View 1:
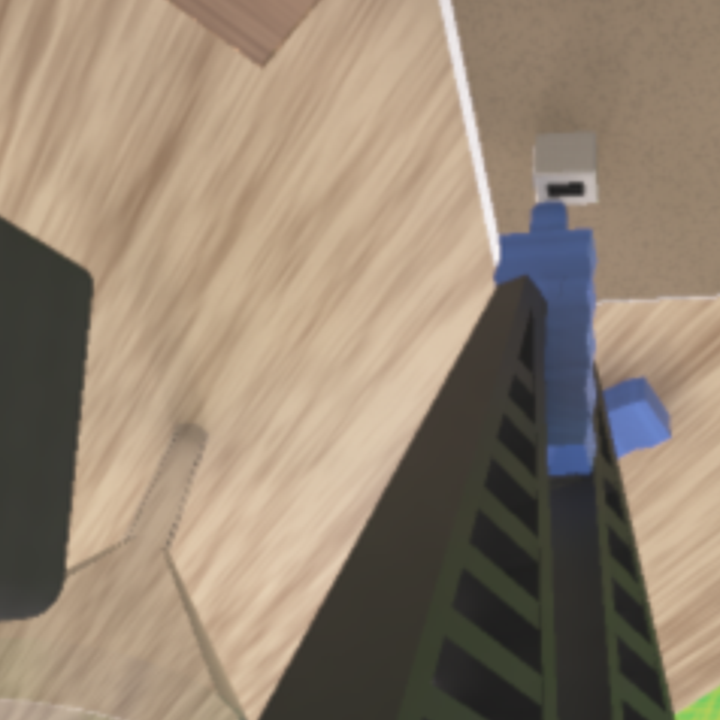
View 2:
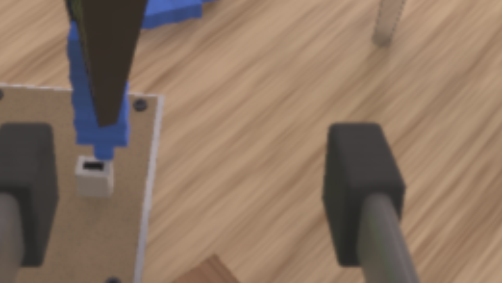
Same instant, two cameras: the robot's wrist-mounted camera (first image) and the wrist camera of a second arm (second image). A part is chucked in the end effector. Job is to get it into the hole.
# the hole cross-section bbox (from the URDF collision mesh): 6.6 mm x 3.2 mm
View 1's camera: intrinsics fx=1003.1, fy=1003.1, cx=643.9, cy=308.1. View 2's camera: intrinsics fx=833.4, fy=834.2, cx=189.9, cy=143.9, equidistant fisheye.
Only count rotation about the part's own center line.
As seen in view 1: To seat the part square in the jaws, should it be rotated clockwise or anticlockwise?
Anticlockwise

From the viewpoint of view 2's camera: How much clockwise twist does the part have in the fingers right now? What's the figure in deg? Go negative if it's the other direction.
21
